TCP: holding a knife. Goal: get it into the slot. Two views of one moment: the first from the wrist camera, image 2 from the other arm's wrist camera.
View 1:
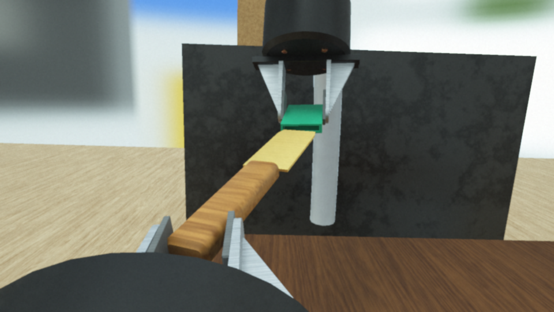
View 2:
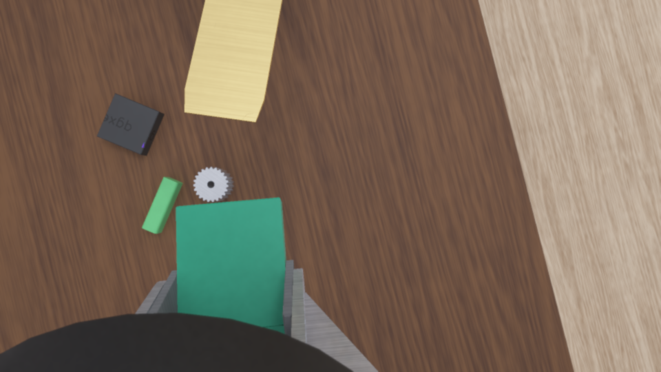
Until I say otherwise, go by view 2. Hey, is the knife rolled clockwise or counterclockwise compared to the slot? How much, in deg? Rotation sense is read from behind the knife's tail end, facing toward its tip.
0 degrees

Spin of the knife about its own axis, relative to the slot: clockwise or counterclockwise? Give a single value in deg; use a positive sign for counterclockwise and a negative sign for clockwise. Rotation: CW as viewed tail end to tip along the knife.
0

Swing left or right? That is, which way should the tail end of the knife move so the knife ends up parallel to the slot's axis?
Left

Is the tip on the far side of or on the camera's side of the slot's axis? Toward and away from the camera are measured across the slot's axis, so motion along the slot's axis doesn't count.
Camera's side

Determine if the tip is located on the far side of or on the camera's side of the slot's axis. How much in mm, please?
Camera's side, 6.6 mm
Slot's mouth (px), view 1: [301, 128]
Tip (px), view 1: [299, 131]
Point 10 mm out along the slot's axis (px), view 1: [300, 132]
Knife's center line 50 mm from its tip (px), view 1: [273, 158]
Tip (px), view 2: [220, 117]
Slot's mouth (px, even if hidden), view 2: [230, 203]
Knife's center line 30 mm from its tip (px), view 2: [236, 37]
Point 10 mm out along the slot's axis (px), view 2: [229, 174]
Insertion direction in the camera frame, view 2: [0.10, 0.97, -0.21]
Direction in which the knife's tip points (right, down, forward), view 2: [-0.12, 0.97, -0.23]
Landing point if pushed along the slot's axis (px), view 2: [223, 200]
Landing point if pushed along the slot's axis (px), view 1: [302, 120]

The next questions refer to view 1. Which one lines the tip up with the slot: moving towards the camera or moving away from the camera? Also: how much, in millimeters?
Away, 6.9 mm
